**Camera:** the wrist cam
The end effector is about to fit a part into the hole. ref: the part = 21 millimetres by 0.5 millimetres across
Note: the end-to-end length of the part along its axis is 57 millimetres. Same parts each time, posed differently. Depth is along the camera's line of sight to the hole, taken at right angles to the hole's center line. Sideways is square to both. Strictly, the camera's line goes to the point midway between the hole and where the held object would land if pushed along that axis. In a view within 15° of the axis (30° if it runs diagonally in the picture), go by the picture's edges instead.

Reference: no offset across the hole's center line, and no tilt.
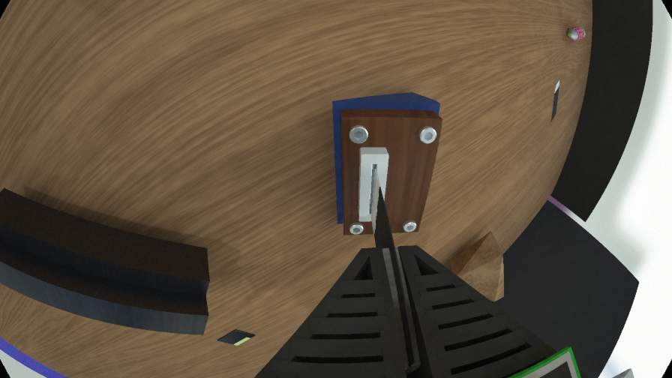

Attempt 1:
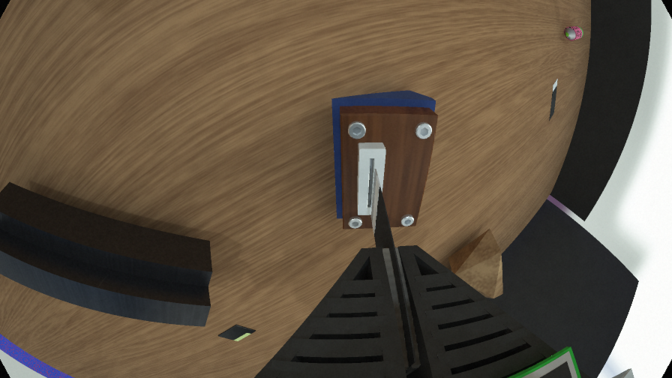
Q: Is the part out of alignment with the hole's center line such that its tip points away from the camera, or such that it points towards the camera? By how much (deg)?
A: 0.0°

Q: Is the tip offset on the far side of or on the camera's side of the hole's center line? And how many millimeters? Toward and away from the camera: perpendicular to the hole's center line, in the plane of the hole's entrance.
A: Far side, 0.1 mm

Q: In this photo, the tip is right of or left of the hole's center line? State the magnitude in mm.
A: Right, 0.3 mm
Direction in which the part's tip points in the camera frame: [0.00, -0.59, 0.81]
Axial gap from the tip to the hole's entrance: 5.6 mm

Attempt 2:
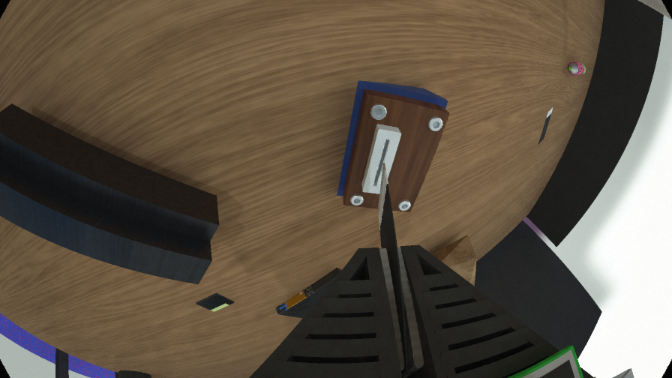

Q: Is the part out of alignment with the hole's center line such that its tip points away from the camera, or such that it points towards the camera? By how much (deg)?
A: Towards, 3.6°

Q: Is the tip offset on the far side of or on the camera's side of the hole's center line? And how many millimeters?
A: Camera's side, 1.1 mm

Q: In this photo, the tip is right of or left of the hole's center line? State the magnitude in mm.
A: Left, 2.1 mm
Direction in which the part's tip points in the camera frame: [0.06, -0.67, 0.74]
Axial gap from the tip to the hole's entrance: 16.1 mm

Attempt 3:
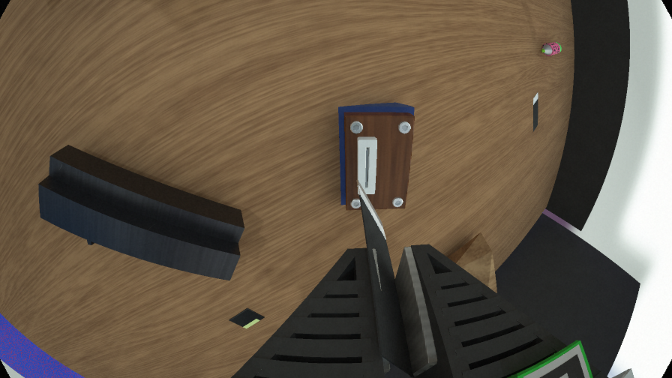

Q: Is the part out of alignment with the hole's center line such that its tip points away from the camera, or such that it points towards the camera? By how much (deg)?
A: 0.0°

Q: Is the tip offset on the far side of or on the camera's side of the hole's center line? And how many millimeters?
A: Camera's side, 3.1 mm

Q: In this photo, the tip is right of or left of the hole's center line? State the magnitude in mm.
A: Left, 2.2 mm
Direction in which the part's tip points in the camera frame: [0.01, -0.49, 0.87]
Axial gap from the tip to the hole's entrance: 35.2 mm

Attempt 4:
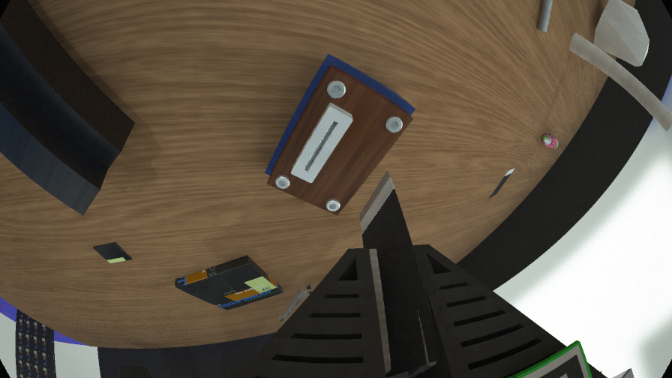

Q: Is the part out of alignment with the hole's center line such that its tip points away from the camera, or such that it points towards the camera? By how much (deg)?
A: Towards, 0.5°

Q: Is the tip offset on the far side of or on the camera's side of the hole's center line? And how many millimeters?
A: Far side, 14.6 mm

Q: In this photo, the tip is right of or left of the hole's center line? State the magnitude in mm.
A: Right, 17.5 mm
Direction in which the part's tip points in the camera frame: [-0.01, -0.59, 0.80]
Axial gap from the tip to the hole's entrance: 9.0 mm

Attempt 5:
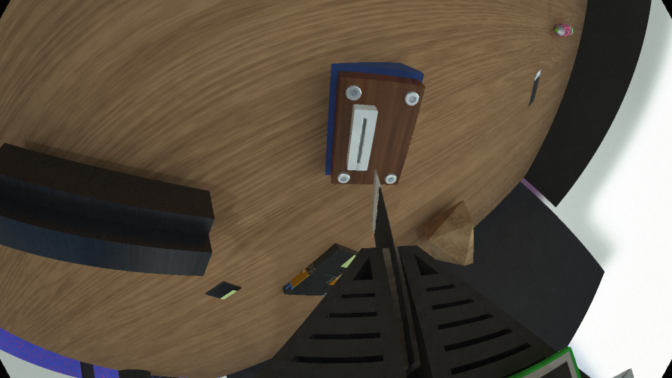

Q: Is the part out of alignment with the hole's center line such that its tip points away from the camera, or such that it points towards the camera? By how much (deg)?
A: Away, 8.4°

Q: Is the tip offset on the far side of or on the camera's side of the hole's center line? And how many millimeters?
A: Far side, 5.8 mm
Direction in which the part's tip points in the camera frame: [0.00, -0.59, 0.81]
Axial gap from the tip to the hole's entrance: 24.4 mm

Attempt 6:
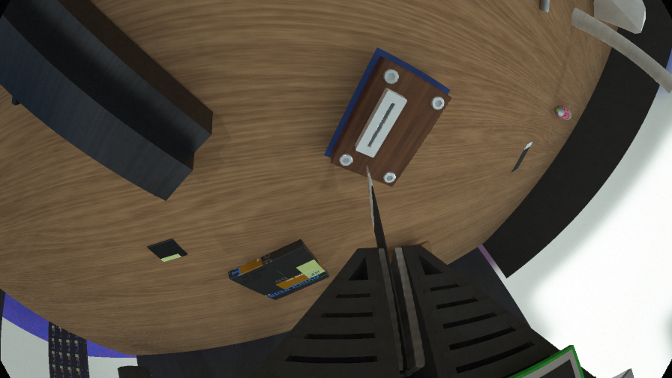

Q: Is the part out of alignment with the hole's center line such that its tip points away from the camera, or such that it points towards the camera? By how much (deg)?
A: Towards, 2.9°

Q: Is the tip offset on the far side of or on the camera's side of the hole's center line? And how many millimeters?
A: Far side, 10.4 mm

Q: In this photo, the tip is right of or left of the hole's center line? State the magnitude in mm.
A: Left, 10.2 mm
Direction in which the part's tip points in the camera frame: [-0.04, -0.64, 0.77]
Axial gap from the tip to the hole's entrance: 26.6 mm

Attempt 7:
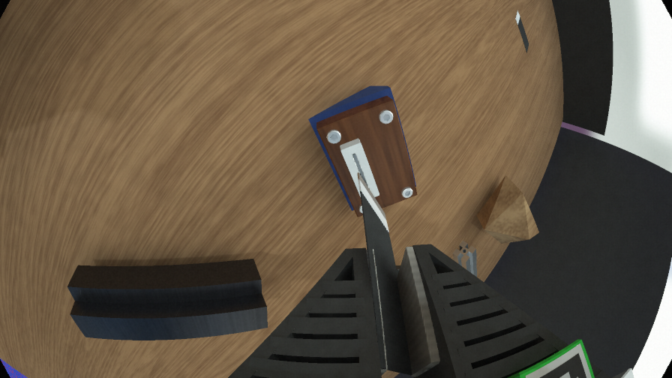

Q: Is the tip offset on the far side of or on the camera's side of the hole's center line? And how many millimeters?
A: Camera's side, 6.0 mm
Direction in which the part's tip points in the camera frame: [0.00, -0.59, 0.81]
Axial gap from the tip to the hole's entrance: 24.0 mm
